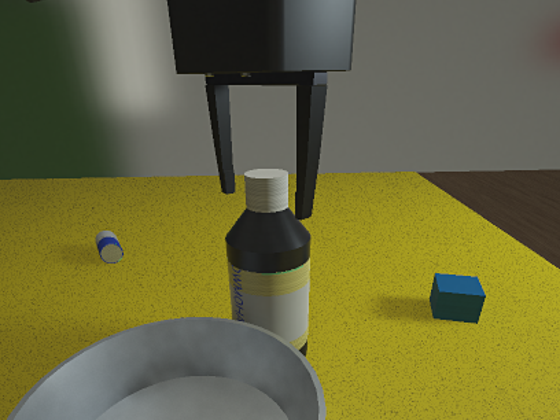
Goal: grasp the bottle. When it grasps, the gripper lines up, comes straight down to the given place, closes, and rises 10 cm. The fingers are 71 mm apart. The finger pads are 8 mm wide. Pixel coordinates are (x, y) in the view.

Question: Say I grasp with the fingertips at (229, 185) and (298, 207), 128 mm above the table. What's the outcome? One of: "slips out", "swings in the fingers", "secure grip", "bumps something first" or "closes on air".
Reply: secure grip
